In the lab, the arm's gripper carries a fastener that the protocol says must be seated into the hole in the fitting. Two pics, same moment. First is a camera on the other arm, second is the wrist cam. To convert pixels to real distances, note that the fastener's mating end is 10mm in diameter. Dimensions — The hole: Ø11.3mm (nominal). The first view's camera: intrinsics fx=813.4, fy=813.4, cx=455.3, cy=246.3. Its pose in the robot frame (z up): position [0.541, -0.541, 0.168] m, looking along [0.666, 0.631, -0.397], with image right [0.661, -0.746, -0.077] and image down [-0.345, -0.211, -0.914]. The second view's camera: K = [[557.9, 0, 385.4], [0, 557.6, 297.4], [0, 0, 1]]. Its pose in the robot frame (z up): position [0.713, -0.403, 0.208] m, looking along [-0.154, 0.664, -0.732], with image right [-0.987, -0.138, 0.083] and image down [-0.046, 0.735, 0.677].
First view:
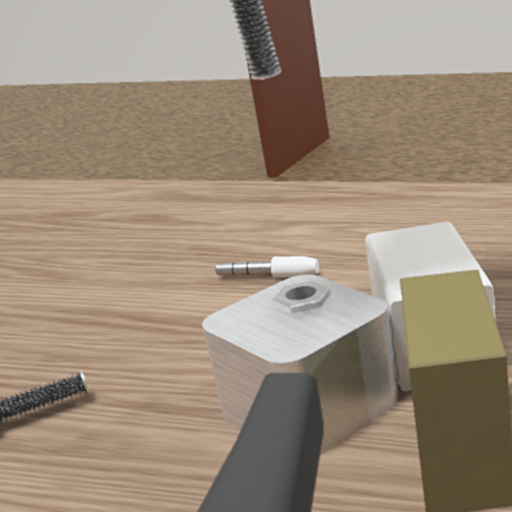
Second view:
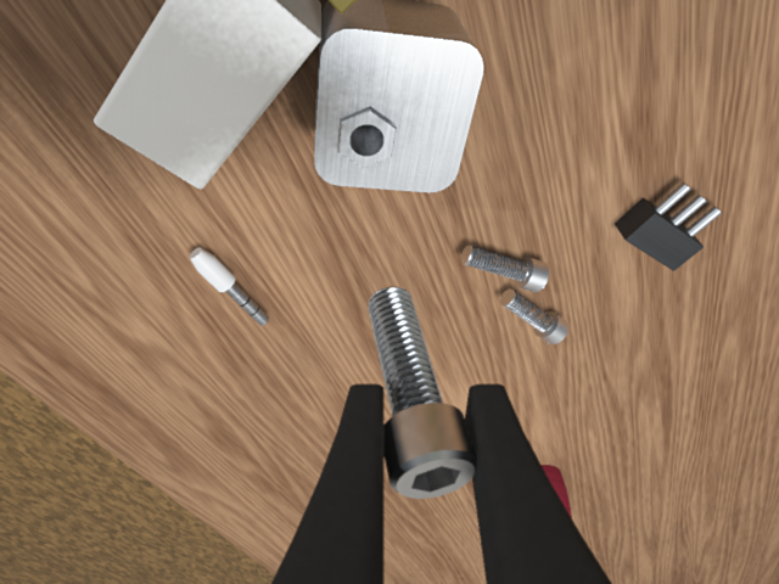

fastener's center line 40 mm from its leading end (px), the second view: [432, 467]
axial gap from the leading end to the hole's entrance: 79 mm
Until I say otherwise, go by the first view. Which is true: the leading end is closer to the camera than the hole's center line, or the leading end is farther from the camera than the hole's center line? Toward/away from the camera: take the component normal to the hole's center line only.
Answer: closer
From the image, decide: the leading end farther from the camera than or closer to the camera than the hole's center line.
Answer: closer
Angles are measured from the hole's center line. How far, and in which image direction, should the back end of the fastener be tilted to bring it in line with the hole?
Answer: 6° to the right
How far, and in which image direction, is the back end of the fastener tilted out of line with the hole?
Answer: 6° to the left
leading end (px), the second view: [389, 301]
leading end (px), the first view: [266, 74]
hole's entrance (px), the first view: [300, 292]
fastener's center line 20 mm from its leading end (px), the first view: [248, 11]
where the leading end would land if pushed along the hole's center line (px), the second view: [368, 135]
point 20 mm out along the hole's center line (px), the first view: [292, 241]
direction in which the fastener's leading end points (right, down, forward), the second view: [-0.18, -0.70, 0.69]
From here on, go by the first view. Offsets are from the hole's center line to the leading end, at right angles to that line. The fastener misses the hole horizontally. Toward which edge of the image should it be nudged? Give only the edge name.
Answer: left
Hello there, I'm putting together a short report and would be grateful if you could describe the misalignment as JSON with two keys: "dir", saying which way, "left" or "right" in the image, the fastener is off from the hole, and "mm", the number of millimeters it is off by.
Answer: {"dir": "right", "mm": 1}
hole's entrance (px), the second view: [366, 140]
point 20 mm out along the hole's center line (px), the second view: [370, 172]
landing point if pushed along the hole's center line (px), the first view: [303, 294]
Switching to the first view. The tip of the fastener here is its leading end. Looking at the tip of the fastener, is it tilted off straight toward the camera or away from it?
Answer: Away
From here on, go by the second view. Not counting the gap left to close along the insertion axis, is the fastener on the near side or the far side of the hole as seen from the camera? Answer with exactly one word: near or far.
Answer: near
